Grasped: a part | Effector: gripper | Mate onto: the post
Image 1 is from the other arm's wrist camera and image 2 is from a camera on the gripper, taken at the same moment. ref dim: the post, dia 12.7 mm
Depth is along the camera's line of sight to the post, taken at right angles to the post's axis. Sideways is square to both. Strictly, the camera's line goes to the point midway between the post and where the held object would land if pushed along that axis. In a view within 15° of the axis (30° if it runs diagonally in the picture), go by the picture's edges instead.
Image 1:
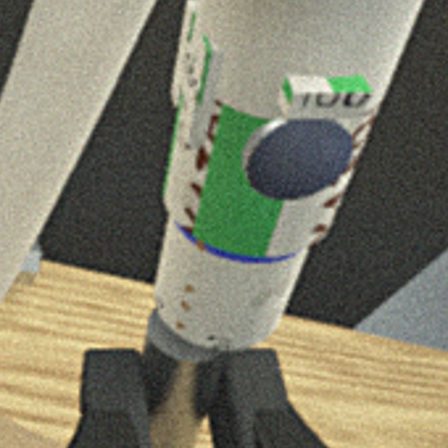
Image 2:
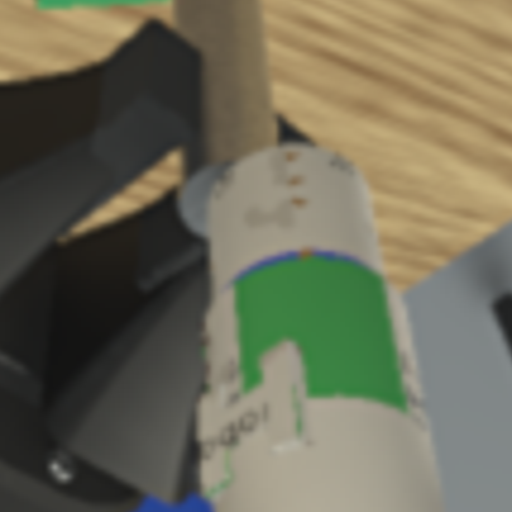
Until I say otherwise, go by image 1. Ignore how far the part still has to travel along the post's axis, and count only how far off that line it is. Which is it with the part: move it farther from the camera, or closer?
Move it closer to the camera, 5.9 mm.
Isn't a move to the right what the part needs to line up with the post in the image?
No
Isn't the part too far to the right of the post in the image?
Yes
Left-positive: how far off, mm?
-3.0 mm
